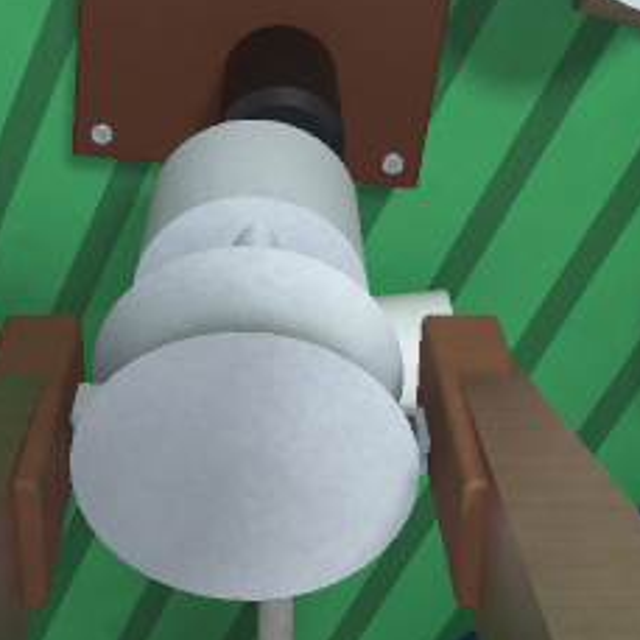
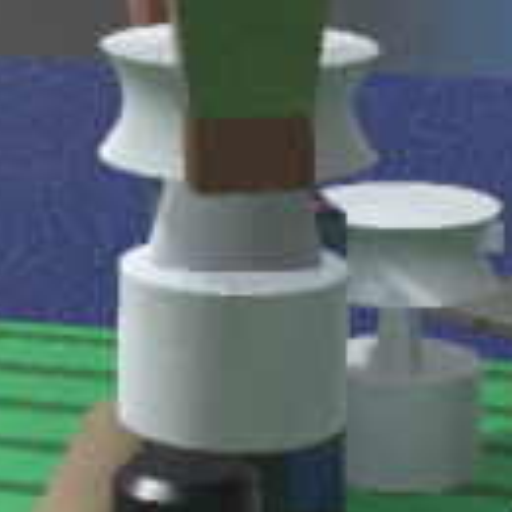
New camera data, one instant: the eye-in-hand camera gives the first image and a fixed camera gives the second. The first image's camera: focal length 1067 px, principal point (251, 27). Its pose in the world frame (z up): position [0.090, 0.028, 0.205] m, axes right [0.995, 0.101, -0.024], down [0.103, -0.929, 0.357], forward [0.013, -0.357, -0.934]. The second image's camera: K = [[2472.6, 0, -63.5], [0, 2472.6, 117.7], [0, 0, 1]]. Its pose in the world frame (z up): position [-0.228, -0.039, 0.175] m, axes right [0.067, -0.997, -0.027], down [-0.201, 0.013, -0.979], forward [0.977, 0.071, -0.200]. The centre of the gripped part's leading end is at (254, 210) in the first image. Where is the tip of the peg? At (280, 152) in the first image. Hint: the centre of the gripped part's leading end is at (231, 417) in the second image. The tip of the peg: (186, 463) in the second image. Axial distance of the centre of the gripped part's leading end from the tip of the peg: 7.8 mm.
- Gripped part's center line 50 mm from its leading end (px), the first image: (244, 465)
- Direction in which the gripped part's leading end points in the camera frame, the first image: [0.02, -0.38, 0.92]
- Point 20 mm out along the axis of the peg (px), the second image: (185, 324)
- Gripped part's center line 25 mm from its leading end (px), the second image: (234, 238)
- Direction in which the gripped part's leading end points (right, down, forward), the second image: [0.00, 0.98, 0.20]
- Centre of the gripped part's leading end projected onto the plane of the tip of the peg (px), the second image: (231, 471)
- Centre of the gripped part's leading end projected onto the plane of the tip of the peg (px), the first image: (255, 184)
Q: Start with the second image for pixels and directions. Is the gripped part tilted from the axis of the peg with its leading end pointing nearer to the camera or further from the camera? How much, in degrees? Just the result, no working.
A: 0°
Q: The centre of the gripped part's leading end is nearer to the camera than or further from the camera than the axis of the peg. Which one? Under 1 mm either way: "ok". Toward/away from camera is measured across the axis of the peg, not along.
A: Nearer
